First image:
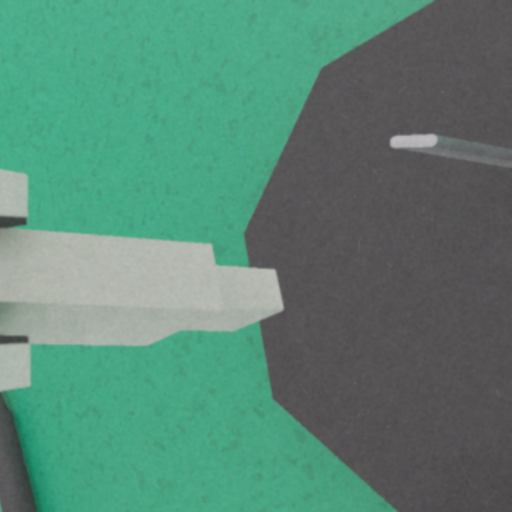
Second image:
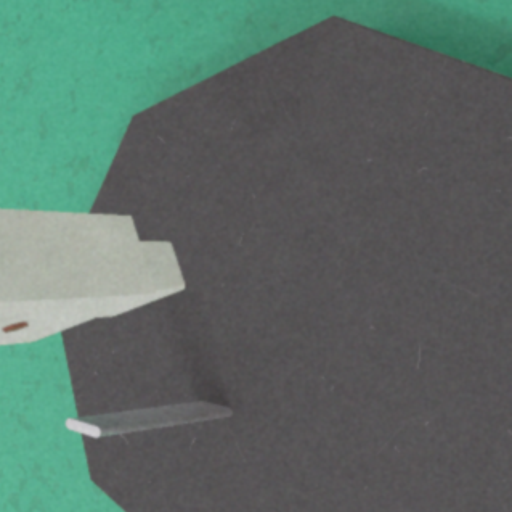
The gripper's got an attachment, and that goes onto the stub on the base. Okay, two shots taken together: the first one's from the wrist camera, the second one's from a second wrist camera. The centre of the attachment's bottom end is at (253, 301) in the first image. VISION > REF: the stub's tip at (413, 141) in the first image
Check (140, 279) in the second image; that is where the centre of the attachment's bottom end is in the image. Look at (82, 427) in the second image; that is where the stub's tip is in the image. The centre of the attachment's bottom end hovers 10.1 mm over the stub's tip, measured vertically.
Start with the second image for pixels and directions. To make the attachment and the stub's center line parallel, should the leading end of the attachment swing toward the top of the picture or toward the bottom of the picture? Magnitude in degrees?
down, 2 degrees

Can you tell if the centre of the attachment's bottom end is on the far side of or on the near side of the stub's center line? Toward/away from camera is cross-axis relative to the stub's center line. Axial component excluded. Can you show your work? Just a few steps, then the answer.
The second image: leading end at (140, 279), stub at (82, 427)
The first image: leading end at (253, 301), stub at (413, 141)
Let g be the gap along the axis, d the offset away from the second image's camera, and s the offset downward in the second image
s ≈ -20.7 mm
In the second image it looks -10.9 mm out along the axis: 0.64 g + 0.76 d + 0.08 s = -10.9
In the first image it looks 13.5 mm out along the axis: 0.56 g - 0.75 d + 0.36 s = 13.5
Solving: g = 9.9 mm, d = -20.5 mm
Answer: near side

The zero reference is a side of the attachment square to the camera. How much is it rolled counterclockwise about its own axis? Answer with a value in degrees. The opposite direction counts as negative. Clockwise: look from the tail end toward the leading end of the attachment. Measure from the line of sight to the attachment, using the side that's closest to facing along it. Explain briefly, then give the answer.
Across its leading end, its midline runs from (133, 257) to (148, 302)
Square to the camera, that would run from (140, 255) to (141, 304)
So it's rolled about 18° counterclockwise
Answer: 18

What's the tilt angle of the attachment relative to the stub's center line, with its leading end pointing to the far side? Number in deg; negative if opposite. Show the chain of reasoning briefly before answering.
If it were straight, the attachment would be seen about 36° from end-on
It's seen about 30° from end-on
Its tail end leans 36 - 30 = 6° to the near side, so its leading end points to the far side
Answer: 6

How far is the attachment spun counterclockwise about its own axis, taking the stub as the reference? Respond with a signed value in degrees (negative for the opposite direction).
27

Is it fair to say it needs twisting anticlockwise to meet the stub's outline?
No
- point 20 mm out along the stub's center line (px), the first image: (316, 123)
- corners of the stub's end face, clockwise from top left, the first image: (391, 136), (437, 134), (435, 146), (389, 147)
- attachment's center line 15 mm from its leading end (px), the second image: (77, 281)
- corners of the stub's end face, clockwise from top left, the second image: (66, 417), (100, 428), (99, 438), (65, 427)
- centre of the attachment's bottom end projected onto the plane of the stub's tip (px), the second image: (185, 279)
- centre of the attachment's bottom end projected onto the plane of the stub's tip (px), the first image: (298, 302)

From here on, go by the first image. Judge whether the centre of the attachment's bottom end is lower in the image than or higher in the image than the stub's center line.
lower

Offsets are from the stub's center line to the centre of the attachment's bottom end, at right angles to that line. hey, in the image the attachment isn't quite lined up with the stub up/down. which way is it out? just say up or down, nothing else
down

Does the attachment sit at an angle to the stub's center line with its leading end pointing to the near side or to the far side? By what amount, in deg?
near side, 6 degrees

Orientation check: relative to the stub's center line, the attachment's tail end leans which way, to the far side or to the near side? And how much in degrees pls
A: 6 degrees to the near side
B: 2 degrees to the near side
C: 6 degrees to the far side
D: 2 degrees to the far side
C
